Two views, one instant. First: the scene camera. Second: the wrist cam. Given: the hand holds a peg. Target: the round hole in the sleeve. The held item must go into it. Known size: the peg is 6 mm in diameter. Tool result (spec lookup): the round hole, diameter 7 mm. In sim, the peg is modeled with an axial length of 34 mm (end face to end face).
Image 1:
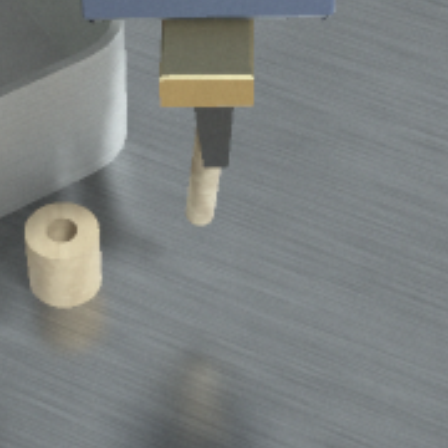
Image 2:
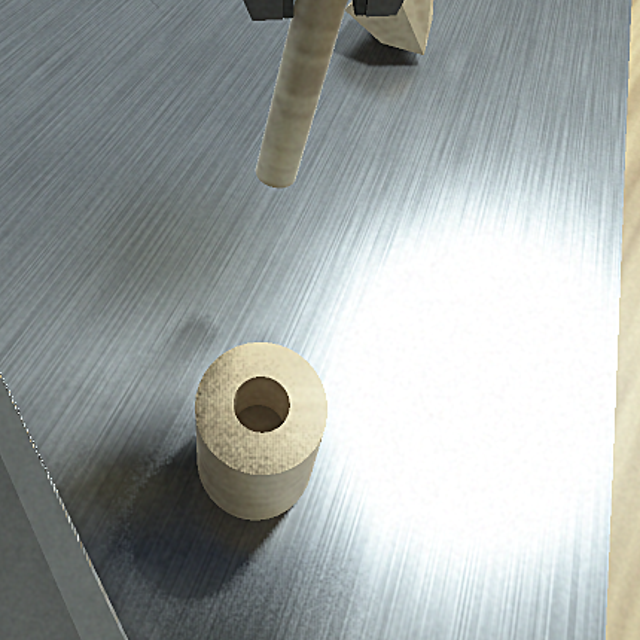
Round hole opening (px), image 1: [61, 230]
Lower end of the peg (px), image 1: [199, 213]
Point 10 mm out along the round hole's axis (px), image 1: [59, 200]
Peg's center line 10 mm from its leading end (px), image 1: [203, 186]
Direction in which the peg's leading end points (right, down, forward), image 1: [-0.06, 0.51, 0.86]
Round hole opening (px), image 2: [261, 403]
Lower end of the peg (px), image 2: [275, 173]
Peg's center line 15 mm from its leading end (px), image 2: [297, 92]
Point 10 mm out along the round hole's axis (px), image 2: [266, 365]
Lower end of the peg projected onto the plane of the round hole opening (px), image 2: [271, 212]
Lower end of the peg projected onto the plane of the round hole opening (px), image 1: [198, 241]
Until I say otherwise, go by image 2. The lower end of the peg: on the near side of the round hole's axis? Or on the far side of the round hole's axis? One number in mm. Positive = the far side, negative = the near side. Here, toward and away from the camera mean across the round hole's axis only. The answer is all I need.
30
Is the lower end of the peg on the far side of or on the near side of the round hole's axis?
Far side
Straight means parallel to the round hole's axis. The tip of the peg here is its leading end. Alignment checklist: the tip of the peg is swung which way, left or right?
left
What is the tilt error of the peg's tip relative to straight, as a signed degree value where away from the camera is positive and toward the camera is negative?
-4.3°
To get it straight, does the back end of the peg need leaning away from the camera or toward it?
Toward the camera
